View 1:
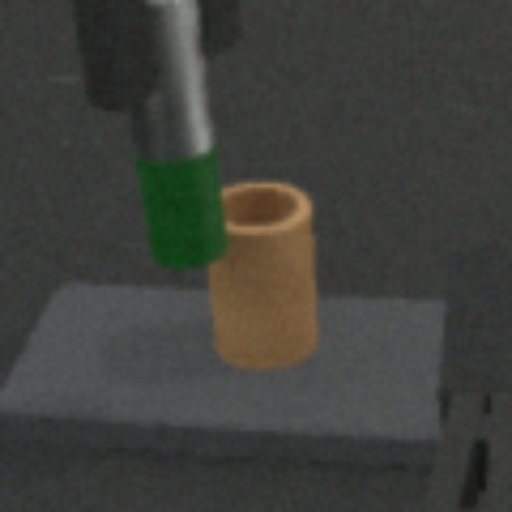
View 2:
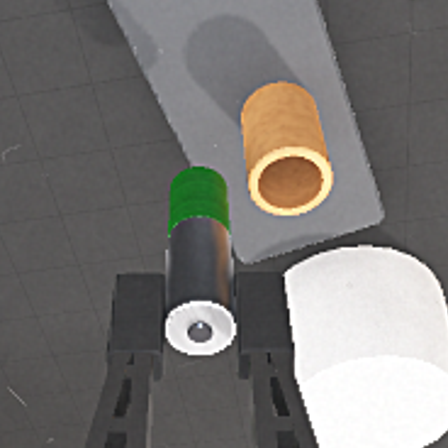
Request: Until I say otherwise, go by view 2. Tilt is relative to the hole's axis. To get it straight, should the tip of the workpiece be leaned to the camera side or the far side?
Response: Lean it 4.1° to the camera side.
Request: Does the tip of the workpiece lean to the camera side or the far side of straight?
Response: It leans to the far side, by 4.1°.
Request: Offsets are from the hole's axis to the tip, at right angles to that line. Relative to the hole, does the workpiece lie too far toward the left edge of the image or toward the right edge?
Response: It lies too far toward the left edge.
